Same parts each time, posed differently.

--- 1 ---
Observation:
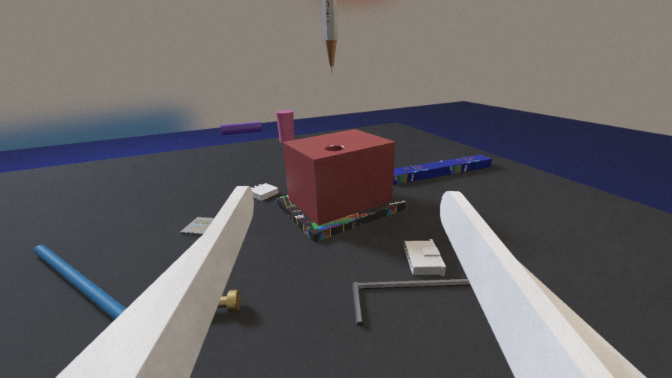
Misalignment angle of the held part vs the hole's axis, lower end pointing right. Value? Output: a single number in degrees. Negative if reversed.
0.0
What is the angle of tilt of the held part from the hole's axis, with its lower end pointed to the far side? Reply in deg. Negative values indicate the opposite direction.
0.0

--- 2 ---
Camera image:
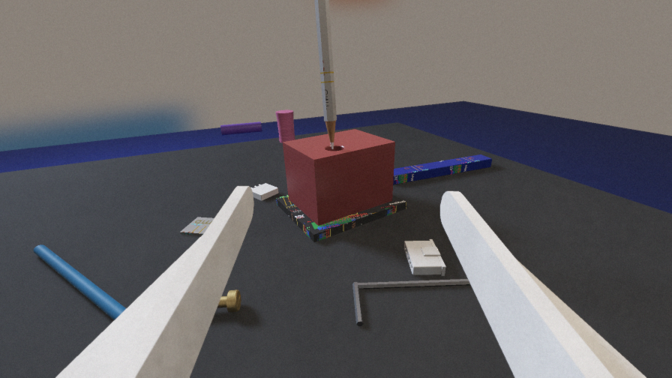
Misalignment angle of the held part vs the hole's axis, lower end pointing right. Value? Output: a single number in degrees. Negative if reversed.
2.0
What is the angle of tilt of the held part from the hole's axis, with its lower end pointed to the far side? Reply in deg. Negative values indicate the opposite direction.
-5.1

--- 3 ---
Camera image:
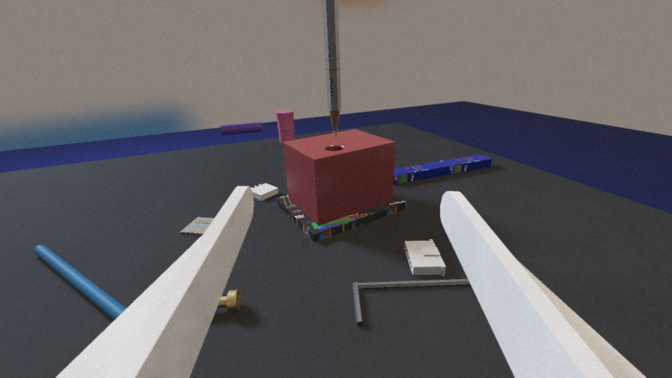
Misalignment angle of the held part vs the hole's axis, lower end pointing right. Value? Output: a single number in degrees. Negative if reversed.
0.5
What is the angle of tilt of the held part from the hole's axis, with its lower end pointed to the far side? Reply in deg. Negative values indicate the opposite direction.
10.7

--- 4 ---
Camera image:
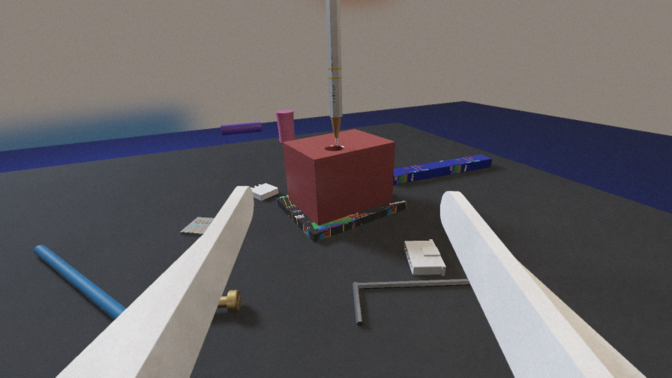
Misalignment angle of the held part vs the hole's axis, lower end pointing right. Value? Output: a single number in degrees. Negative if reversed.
-0.3
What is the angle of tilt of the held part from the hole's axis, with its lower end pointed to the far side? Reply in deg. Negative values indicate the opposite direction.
-2.9

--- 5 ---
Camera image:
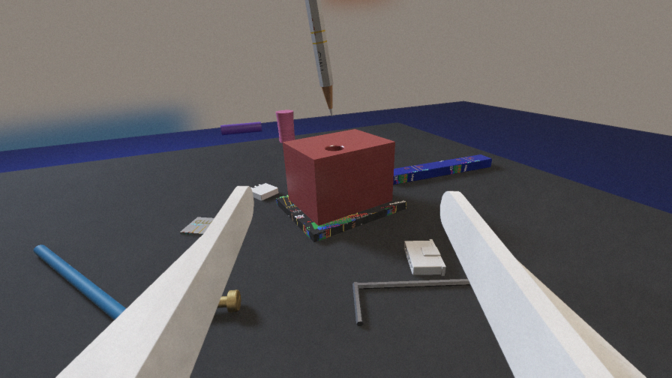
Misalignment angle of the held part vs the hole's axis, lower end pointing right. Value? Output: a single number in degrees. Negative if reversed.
7.1
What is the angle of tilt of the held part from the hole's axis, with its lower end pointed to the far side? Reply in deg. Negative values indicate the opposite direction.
6.4

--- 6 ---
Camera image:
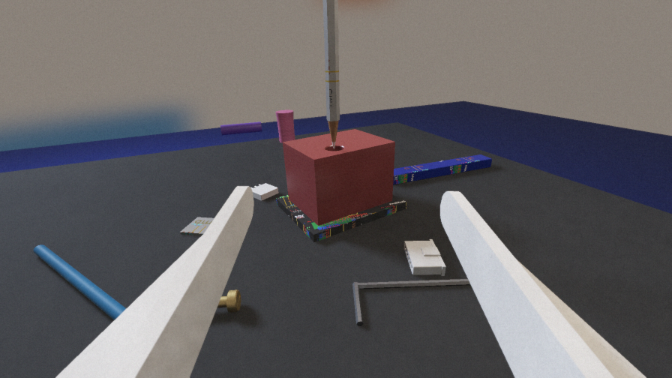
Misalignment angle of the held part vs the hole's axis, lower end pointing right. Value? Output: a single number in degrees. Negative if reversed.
-0.7
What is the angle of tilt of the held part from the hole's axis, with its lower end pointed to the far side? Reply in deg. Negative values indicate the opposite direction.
0.5

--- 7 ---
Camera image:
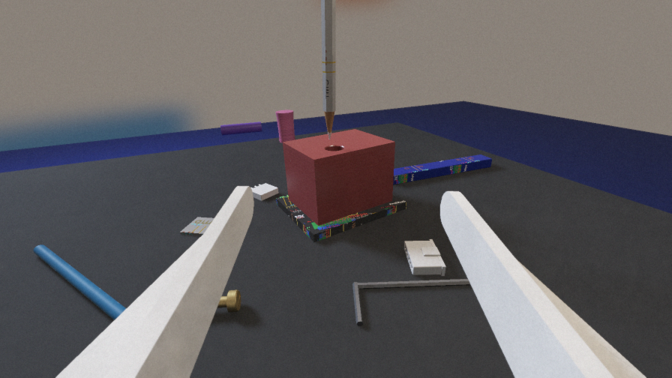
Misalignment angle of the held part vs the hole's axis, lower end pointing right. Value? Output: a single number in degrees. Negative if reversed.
-1.8
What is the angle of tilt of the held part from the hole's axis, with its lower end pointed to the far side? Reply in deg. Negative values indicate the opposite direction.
1.4

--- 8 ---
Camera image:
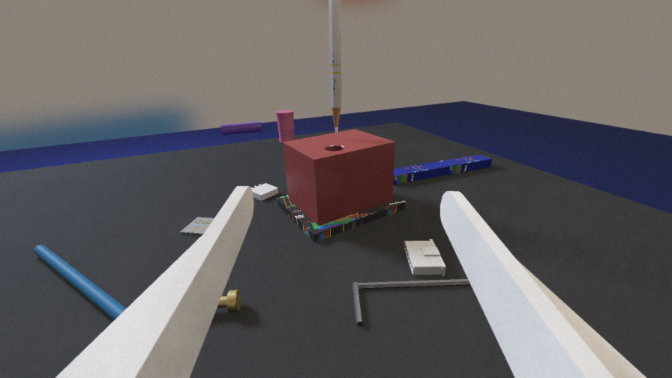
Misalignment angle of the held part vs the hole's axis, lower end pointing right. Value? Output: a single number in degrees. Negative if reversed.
-1.1
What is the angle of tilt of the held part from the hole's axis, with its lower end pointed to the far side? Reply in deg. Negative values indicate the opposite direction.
-9.8
